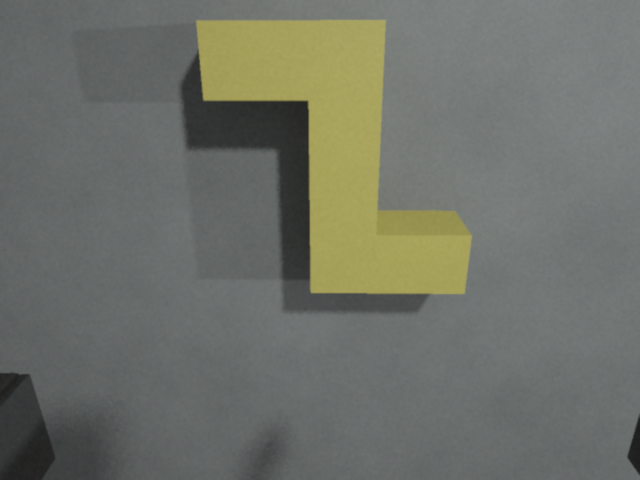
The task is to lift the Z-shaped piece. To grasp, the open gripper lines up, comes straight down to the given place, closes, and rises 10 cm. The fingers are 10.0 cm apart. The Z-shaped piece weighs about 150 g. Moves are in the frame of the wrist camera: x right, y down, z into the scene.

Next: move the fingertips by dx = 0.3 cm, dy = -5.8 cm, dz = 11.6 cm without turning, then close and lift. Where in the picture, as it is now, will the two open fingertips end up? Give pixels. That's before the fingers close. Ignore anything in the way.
(211, 171) and (460, 167)

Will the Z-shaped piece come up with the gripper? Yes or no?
No

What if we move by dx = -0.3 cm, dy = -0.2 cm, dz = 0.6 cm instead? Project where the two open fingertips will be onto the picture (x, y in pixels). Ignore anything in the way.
(45, 394) and (597, 391)
